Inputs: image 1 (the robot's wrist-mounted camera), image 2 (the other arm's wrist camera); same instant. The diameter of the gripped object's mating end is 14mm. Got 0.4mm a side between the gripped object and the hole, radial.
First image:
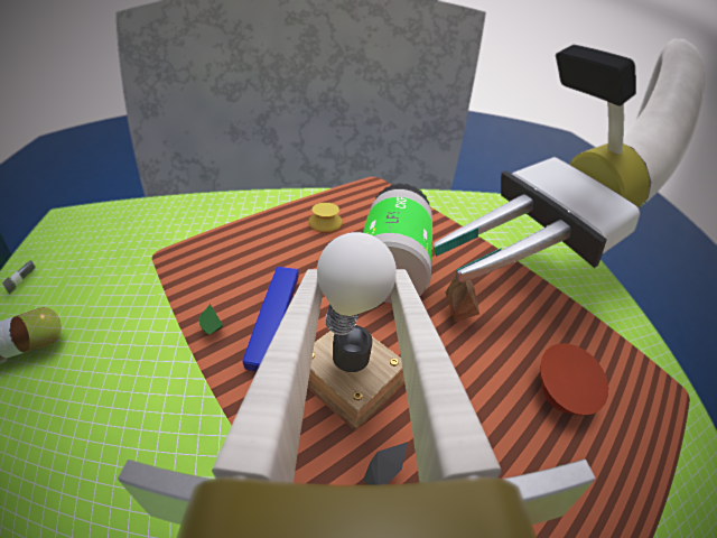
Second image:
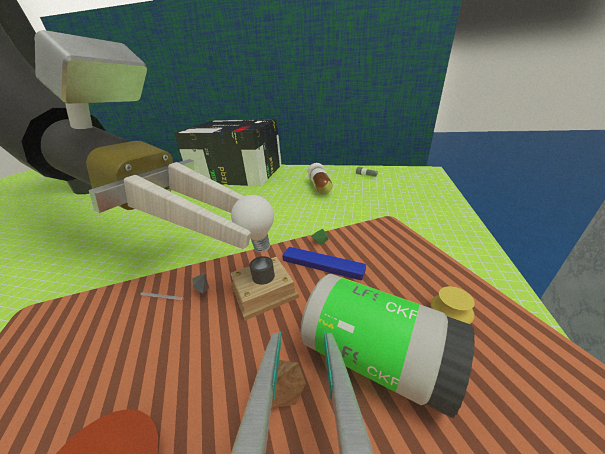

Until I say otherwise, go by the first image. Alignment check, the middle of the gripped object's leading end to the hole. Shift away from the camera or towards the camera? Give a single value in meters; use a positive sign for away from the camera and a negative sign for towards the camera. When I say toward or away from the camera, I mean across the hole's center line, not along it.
0.001
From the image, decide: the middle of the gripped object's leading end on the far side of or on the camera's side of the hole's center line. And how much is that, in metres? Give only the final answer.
camera's side, 0.001 m
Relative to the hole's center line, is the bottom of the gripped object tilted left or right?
left
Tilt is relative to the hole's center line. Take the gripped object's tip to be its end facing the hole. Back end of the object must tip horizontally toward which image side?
Left
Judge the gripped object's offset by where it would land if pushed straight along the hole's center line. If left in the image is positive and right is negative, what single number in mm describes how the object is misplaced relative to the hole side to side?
+7 mm
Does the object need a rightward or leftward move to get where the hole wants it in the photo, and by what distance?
Rightward, 7 mm
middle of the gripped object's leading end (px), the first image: [339, 323]
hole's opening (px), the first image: [353, 339]
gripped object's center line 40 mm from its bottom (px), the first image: [361, 256]
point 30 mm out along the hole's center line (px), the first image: [357, 296]
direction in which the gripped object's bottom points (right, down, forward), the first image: [-0.24, 0.74, 0.62]
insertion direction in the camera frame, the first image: [-0.07, 0.76, 0.65]
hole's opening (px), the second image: [261, 263]
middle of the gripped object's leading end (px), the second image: [262, 246]
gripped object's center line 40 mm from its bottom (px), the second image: [250, 207]
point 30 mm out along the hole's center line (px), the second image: [255, 232]
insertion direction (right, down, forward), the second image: [0.06, 0.84, 0.54]
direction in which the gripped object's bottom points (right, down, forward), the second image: [0.11, 0.74, 0.66]
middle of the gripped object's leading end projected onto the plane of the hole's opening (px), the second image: [264, 257]
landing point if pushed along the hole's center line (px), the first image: [338, 339]
